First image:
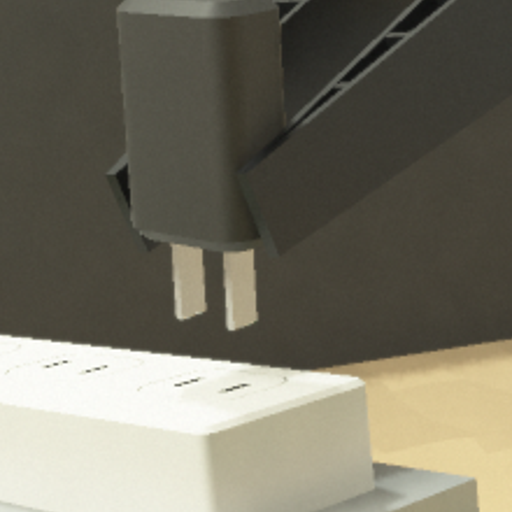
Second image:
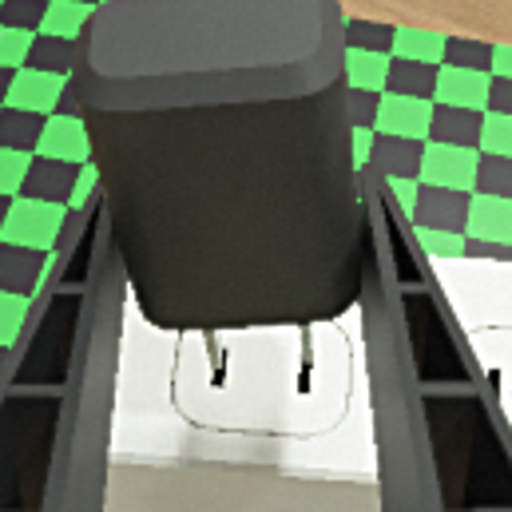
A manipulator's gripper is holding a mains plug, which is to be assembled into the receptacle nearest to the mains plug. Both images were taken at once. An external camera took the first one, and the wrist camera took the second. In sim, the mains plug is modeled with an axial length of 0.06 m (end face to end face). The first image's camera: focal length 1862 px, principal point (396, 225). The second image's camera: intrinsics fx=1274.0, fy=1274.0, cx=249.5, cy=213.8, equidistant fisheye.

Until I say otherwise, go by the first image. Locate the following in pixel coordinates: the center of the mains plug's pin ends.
(216, 320)
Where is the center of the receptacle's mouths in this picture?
(211, 384)
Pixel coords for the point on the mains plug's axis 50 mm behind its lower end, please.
(199, 49)
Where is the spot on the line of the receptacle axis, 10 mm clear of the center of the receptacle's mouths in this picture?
(206, 331)
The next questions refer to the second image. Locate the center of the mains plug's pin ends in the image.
(262, 348)
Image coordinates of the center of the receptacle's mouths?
(262, 370)
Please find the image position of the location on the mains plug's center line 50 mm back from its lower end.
(216, 93)
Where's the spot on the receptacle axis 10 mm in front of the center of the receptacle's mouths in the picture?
(263, 336)
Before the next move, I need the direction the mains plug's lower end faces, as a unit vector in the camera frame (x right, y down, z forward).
[0.11, 0.63, 0.77]
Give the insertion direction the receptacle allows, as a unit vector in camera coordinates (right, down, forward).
[0.00, 0.59, 0.81]
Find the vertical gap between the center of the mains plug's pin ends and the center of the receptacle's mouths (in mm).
11.4 mm
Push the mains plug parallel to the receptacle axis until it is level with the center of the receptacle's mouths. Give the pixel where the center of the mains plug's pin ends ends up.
(261, 387)
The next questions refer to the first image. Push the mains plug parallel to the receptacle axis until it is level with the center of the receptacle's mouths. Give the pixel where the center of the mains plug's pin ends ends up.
(222, 381)
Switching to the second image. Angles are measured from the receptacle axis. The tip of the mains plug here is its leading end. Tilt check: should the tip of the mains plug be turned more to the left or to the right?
left
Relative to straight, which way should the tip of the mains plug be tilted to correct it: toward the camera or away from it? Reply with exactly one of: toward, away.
away
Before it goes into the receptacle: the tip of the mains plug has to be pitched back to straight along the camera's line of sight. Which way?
Away from the lens
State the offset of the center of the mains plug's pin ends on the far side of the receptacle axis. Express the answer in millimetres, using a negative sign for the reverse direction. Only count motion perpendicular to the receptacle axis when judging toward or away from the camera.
-2.8
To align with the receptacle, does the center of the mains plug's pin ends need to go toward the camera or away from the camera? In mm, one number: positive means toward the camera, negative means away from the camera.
-2.8
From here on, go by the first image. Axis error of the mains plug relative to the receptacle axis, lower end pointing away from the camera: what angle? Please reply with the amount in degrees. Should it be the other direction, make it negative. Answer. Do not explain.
7
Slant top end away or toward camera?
away
